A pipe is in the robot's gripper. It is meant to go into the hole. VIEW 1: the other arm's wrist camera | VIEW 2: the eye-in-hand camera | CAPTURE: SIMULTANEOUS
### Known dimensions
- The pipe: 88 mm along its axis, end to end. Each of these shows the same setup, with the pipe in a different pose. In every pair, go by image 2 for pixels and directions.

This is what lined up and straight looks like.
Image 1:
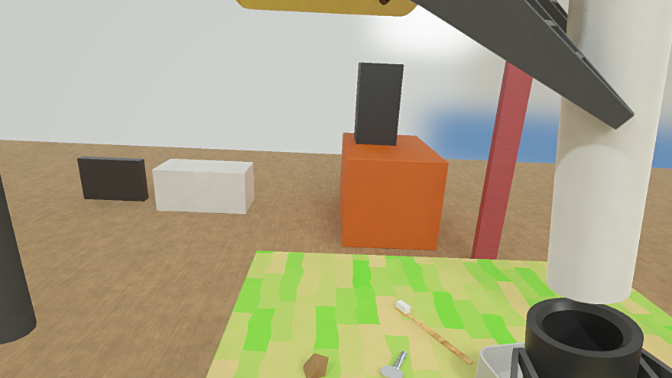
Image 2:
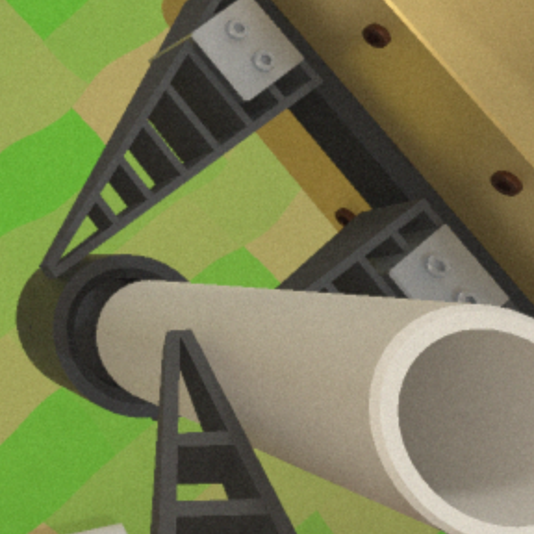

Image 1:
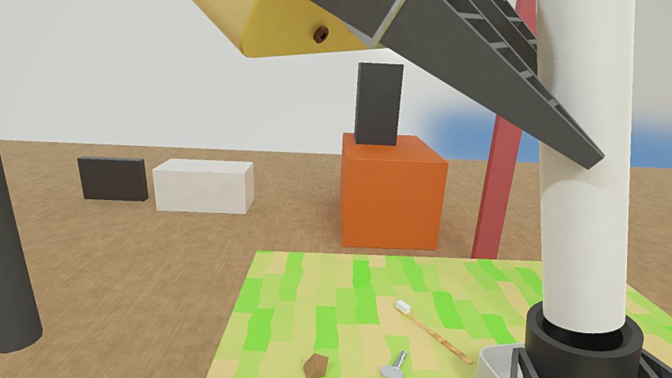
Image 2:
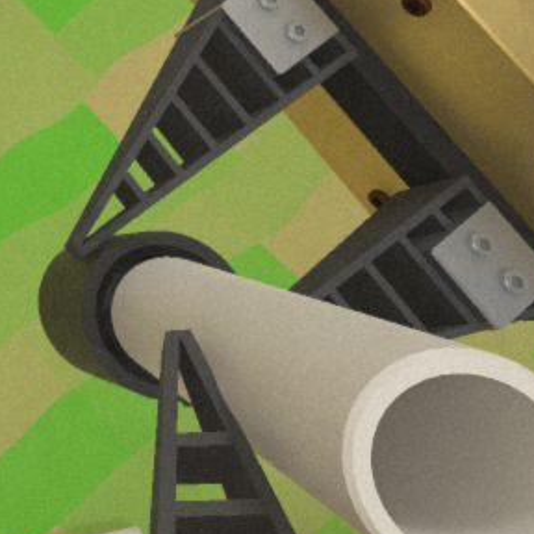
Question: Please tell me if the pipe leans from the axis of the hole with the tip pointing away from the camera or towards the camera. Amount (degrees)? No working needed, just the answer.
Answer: away, 3°
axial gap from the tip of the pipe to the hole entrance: 3.2 mm

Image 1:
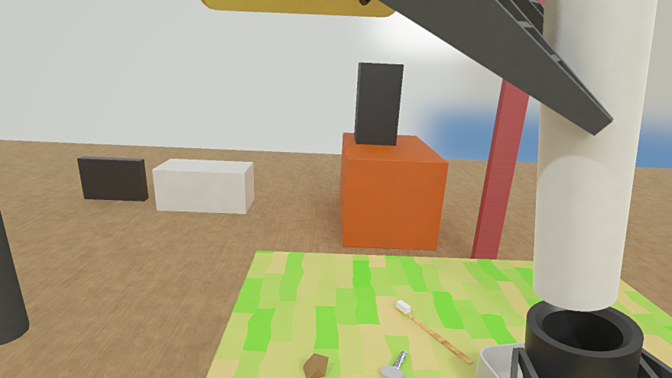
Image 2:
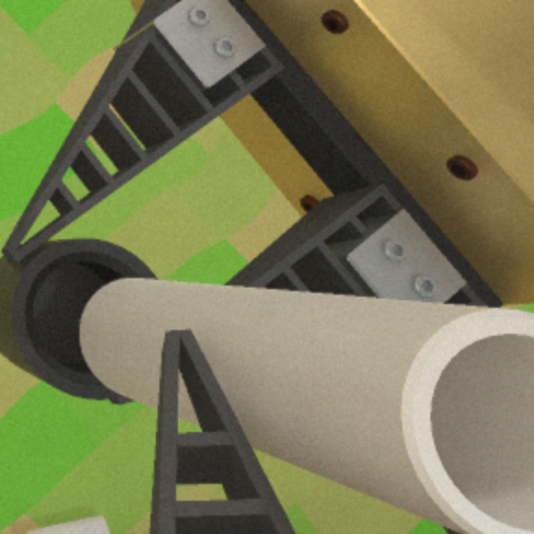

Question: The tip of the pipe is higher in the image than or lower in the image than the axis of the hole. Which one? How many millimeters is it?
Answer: lower, 2.5 mm

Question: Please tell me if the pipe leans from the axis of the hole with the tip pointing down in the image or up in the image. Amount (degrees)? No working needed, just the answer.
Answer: up, 1°
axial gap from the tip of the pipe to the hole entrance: 12.9 mm

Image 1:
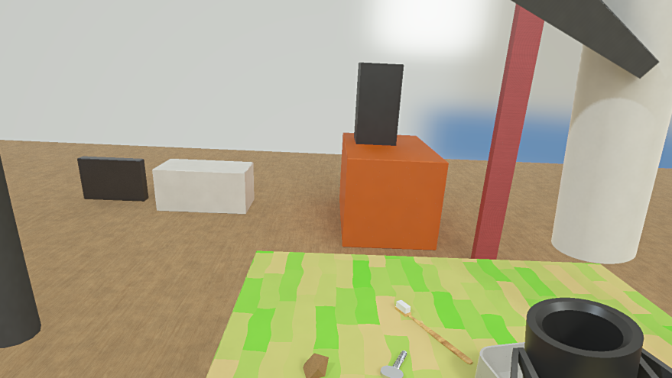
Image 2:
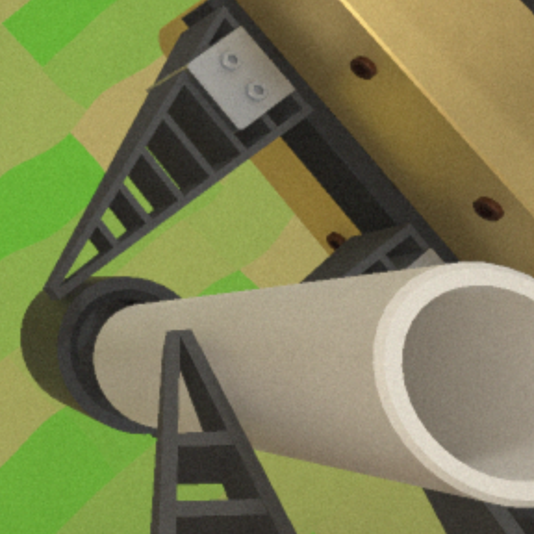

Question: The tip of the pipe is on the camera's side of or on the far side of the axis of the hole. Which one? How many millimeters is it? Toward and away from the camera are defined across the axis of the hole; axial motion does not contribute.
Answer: camera's side, 3.4 mm

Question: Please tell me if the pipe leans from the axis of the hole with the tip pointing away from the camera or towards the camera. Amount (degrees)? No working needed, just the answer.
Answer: 0°
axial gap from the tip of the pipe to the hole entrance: 22.8 mm
